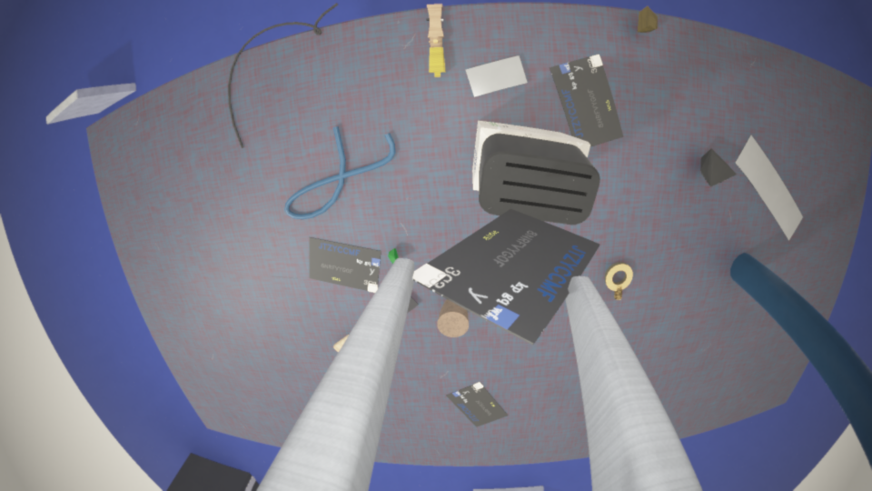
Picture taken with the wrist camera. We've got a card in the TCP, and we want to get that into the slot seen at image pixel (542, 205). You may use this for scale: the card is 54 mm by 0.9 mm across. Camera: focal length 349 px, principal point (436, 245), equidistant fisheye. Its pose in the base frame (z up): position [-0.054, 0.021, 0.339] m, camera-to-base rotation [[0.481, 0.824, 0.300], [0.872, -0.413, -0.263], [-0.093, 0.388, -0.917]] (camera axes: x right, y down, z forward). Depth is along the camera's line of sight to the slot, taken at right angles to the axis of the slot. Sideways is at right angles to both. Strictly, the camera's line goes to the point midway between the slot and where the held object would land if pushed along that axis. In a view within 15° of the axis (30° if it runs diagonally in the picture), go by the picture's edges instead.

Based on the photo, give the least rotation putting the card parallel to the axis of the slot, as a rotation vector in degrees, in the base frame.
[-25, 20, 6]
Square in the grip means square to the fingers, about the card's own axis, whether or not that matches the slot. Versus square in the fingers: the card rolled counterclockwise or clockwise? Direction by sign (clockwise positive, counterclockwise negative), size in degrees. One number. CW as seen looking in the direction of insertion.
1
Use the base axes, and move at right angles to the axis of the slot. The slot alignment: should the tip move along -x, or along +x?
+x
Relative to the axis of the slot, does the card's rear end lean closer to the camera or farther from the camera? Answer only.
Closer
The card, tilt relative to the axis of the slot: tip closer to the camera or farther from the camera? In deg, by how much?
Farther, 19°
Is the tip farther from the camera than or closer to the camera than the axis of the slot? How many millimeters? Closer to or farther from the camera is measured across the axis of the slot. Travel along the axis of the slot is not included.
Closer, 7.2 mm
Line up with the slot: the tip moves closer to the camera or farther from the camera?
Farther
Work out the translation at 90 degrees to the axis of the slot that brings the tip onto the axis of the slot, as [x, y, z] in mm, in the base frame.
[6.9, -3.1, -1.4]
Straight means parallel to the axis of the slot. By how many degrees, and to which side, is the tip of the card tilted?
26° to the right
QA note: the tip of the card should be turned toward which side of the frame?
Left
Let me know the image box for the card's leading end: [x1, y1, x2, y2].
[512, 209, 597, 244]
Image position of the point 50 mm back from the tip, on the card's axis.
(512, 265)
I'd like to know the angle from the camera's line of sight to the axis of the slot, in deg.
29°
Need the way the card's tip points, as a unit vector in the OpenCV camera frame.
[0.62, -0.38, 0.69]
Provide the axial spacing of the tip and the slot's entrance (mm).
39.3 mm
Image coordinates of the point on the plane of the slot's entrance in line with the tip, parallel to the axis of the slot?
(542, 194)
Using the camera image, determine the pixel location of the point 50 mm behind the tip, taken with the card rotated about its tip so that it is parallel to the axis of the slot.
(573, 286)
